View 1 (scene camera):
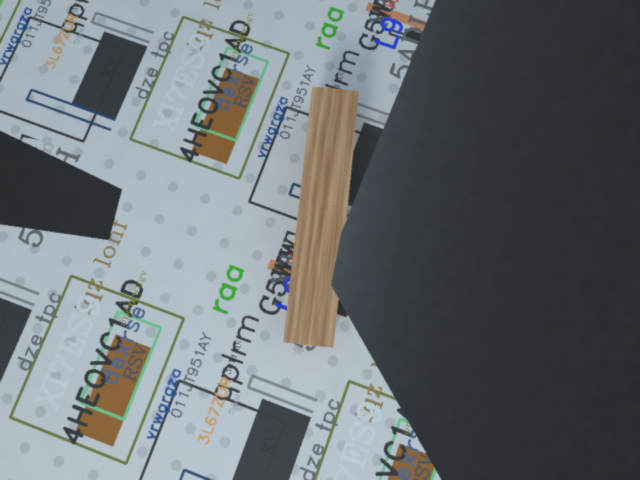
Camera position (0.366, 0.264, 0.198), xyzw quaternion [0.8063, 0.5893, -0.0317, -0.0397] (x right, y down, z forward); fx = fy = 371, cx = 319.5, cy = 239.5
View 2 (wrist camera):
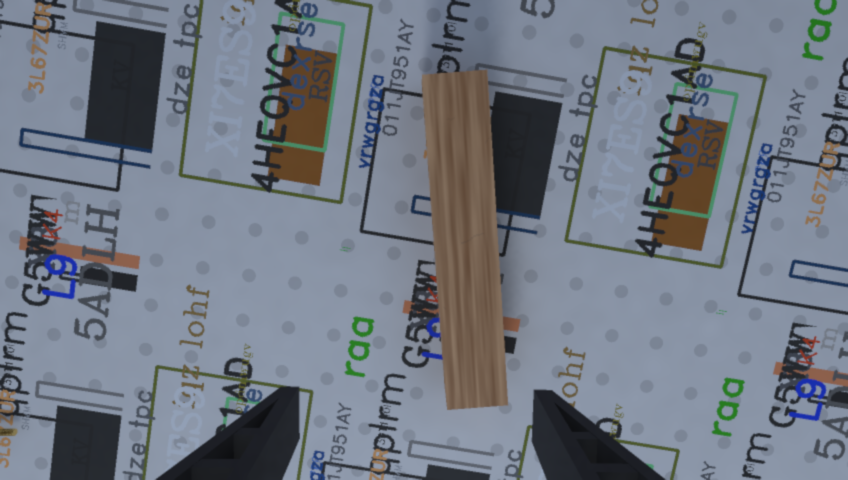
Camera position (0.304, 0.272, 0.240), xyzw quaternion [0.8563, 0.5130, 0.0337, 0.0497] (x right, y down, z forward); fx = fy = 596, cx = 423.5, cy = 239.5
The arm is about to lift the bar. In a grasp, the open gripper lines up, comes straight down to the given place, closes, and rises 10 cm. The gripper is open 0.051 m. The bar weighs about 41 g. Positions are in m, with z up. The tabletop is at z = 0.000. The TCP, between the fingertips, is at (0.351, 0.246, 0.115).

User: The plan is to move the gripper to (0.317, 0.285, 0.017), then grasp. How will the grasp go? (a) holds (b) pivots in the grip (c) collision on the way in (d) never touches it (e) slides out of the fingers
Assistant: a
